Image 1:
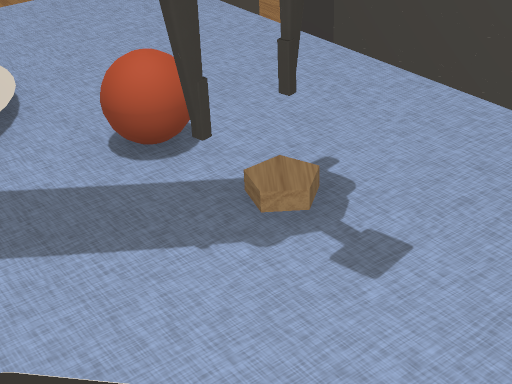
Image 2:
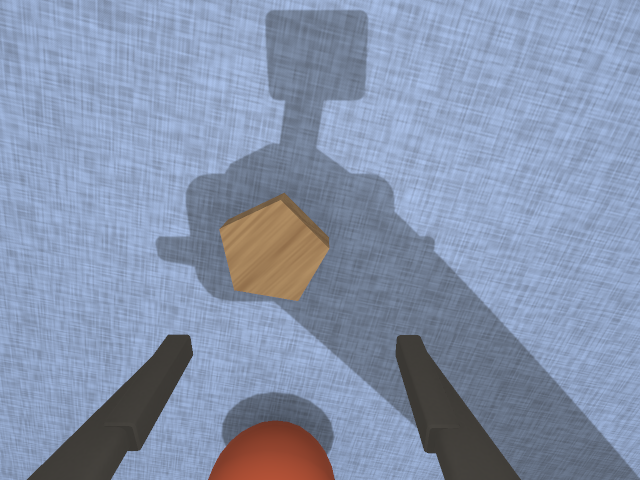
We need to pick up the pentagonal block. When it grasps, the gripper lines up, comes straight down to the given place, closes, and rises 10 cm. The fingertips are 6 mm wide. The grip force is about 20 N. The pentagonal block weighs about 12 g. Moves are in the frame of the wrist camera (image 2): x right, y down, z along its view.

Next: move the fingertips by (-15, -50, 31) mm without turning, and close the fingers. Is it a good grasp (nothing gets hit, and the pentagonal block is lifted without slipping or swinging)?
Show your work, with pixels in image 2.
Open fingertips: (184, 203) and (342, 203)
Their height above the table: 8 mm
Way in: clear.
The fingers overlap it by 6 mm from their tips.
They meet a corner or a slope.
That's too steep for friction to hold.
Answer: No.
